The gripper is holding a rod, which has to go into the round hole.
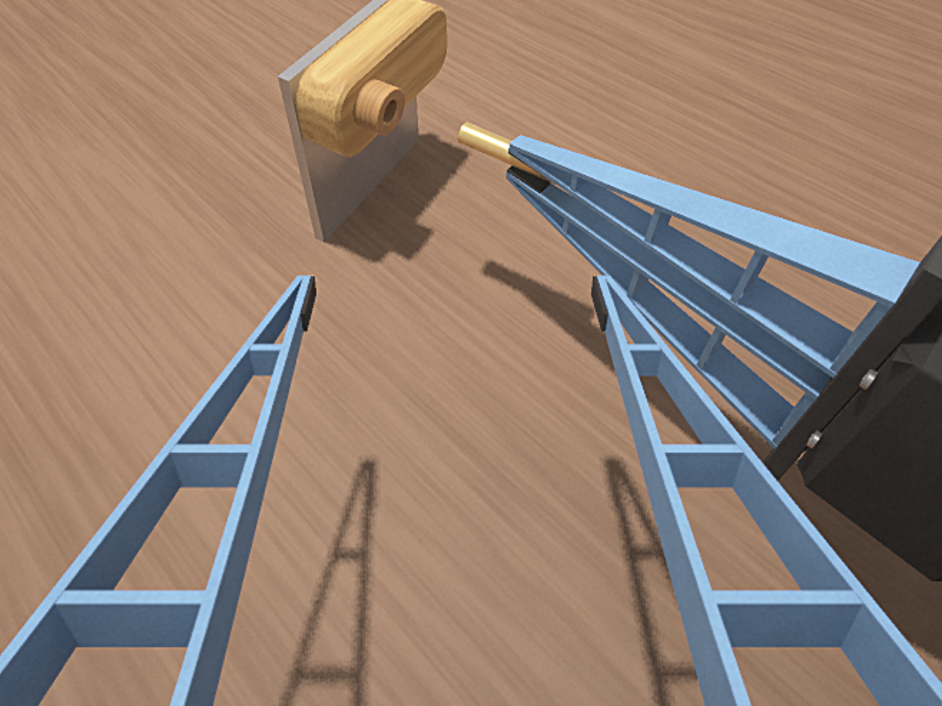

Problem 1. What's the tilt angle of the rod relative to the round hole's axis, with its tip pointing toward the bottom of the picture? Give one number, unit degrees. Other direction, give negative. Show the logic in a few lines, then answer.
Tip at (462, 131)
10 mm back along its center line: (486, 142)
If it were straight, that would be at (486, 141)
The difference has a component of 0.7 px toward the bottom of the picture
At about 2.82 px/mm, that's 0.7 / 2.82 = 0.2 mm
Its rear end leans asin(0.2 / 10) = 1° that way, so its tip points toward the top of the picture
Answer: -1
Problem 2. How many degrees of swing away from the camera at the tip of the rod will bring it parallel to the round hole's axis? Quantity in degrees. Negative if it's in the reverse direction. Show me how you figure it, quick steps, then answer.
Tip at (462, 131)
10 mm back along its center line: (486, 142)
If it were straight, that would be at (486, 141)
The difference has a component of 0.3 px further from the camera
At about 0.95 px/mm, that's 0.3 / 0.95 = 0.3 mm
Its rear end leans asin(0.3 / 10) = 2° that way, so its tip points nearer to the camera
Answer: 2
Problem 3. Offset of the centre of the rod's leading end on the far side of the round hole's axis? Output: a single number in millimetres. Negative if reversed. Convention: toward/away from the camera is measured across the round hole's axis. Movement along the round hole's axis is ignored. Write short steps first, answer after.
Tip at (462, 131), round hole at (391, 112)
Gap along the axis ≈ 28.1 mm
Pushed straight in, it lands at (397, 106)
Its miss has a component of 3.5 px further from the camera
Scale that way ≈ 1.25 px/mm
Offset = 3.5 / 1.25 = 2.8 mm
Answer: 2.8
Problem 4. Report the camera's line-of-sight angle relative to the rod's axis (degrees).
70°
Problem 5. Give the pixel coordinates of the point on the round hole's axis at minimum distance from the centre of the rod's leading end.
(456, 138)
